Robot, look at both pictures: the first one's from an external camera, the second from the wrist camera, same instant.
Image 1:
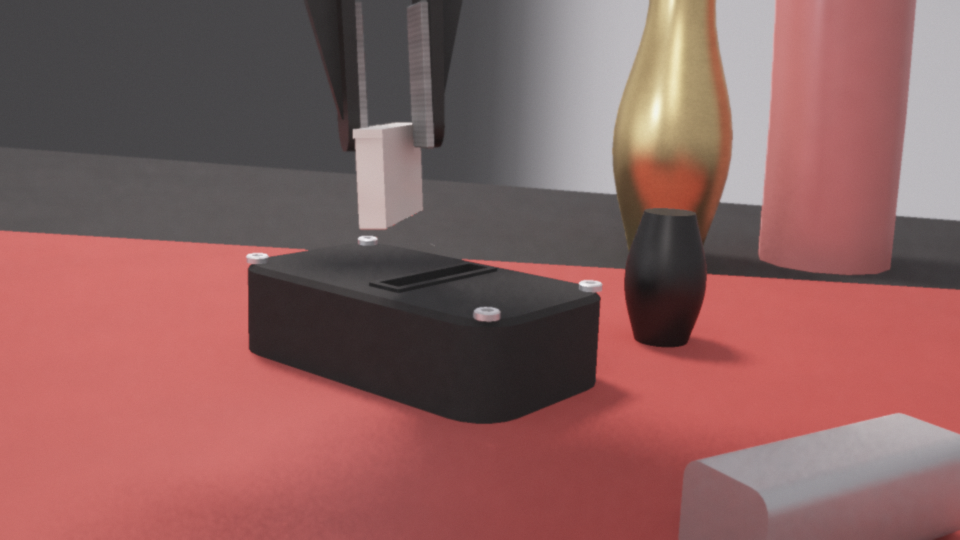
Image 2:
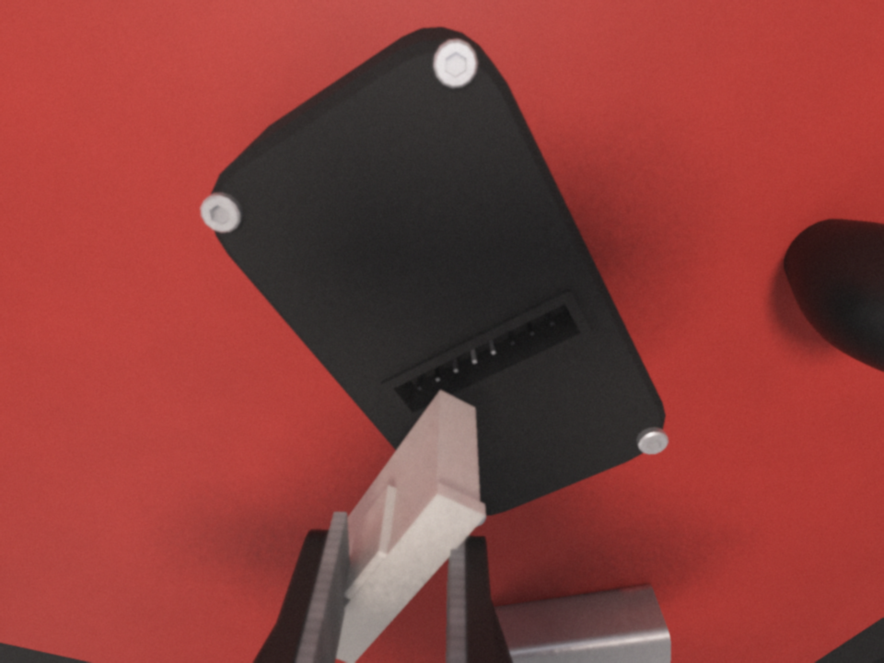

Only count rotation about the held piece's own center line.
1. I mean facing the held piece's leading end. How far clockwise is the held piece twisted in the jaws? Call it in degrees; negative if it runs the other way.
-29

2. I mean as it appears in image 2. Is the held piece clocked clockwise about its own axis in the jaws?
yes
